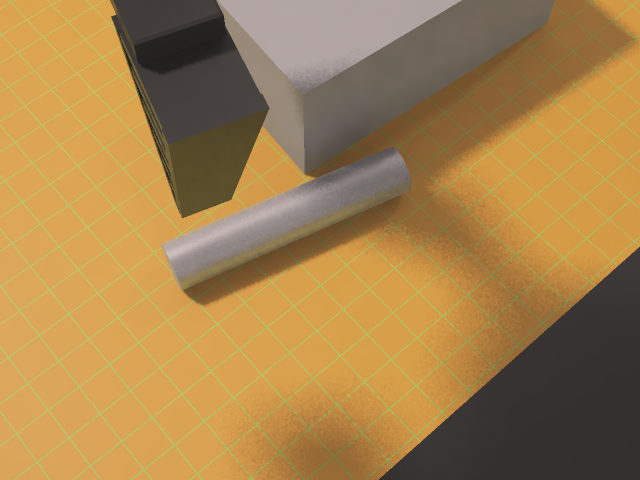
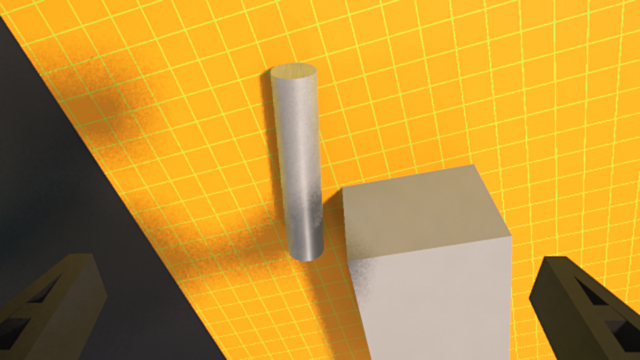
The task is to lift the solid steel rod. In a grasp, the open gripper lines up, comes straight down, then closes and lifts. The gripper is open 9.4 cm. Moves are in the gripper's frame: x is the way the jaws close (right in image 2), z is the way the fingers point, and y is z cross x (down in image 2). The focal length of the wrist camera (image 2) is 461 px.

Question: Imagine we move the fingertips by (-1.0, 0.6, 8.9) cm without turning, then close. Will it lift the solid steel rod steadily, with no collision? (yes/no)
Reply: no

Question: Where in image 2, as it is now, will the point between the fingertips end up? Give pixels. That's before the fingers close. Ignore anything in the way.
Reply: (293, 118)

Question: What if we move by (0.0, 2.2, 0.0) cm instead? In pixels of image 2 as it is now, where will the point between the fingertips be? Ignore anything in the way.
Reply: (318, 342)

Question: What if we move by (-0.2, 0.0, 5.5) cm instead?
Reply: (312, 149)

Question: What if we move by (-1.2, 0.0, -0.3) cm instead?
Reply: (263, 286)

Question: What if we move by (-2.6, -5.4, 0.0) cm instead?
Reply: (149, 18)

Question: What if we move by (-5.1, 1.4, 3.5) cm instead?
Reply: (147, 222)

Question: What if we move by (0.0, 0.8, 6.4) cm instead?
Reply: (318, 157)

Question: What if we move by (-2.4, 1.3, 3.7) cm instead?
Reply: (236, 218)
